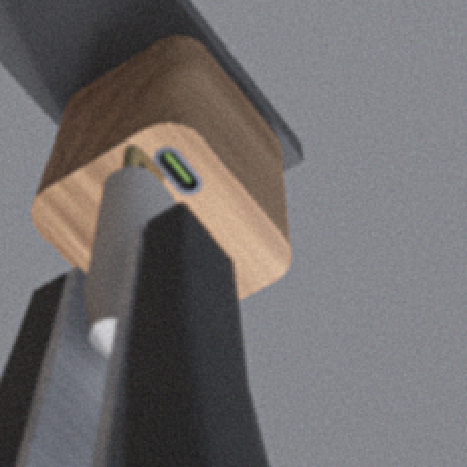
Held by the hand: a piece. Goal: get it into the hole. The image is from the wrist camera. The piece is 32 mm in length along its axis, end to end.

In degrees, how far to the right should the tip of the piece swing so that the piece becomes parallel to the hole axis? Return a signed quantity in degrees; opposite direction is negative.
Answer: 0.7

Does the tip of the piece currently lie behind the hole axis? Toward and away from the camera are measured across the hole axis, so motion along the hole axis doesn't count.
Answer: No
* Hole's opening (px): [178, 171]
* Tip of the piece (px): [144, 162]
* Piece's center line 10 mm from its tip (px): [138, 209]

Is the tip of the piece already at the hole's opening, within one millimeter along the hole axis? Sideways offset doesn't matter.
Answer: No
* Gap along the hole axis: 7.5 mm
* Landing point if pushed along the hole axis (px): [149, 133]
